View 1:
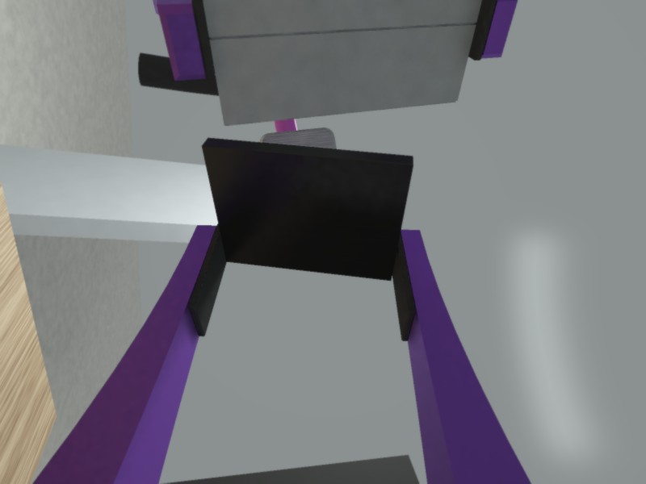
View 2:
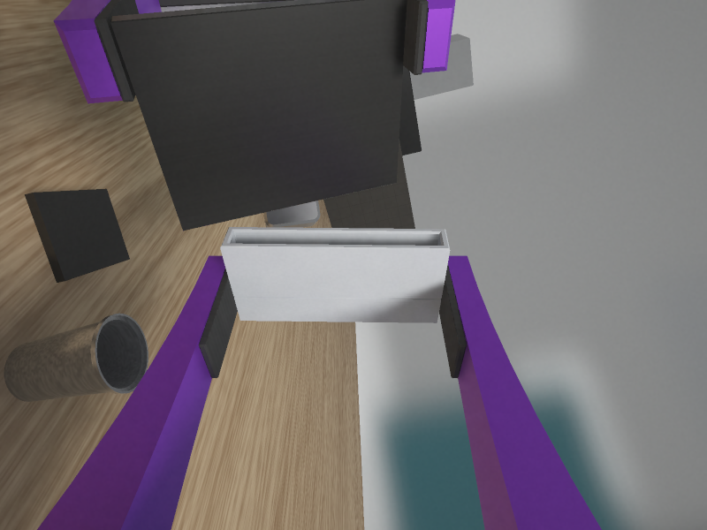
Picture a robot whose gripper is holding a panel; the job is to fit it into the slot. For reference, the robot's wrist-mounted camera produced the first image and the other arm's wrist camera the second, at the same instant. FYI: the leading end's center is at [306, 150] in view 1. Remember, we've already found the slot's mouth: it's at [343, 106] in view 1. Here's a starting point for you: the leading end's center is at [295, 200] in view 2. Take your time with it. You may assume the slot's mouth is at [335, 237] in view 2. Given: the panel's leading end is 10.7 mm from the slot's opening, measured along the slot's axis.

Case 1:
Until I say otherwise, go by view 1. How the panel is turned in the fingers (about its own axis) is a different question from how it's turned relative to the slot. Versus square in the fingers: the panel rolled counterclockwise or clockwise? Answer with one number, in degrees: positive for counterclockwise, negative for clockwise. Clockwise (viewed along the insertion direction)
7

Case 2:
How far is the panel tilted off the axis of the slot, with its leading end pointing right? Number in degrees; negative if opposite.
0
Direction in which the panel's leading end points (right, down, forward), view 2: [0.01, 0.75, 0.66]
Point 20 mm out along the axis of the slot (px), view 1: [340, 169]
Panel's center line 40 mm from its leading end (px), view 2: [275, 42]
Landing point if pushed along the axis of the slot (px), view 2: [298, 231]
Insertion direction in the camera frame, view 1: [0.02, -0.74, -0.67]

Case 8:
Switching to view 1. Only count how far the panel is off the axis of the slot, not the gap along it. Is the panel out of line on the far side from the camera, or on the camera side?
On the camera side, 5.1 mm.

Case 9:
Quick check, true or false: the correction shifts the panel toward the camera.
False

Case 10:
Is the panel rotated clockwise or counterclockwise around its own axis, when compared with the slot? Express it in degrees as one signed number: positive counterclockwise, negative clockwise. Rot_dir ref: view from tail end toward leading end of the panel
23
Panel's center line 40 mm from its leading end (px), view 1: [308, 252]
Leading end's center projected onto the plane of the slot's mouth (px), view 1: [305, 114]
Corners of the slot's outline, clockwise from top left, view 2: [233, 230], [439, 232], [441, 244], [229, 242]
